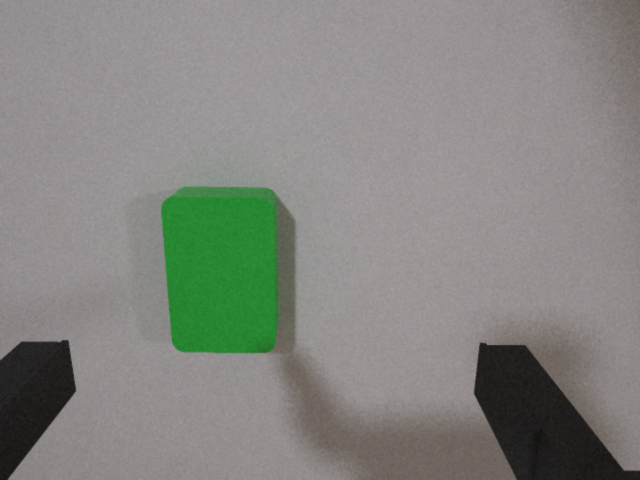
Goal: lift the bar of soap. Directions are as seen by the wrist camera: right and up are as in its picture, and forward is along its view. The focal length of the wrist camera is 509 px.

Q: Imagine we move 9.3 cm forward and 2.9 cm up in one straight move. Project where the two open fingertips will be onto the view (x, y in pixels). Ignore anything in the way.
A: (175, 245) and (409, 247)

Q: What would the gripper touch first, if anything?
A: Nothing

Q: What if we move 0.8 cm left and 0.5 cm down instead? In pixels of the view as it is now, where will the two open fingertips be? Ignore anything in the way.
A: (41, 386) and (445, 389)

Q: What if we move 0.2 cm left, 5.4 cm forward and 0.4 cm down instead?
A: (139, 340) and (423, 342)
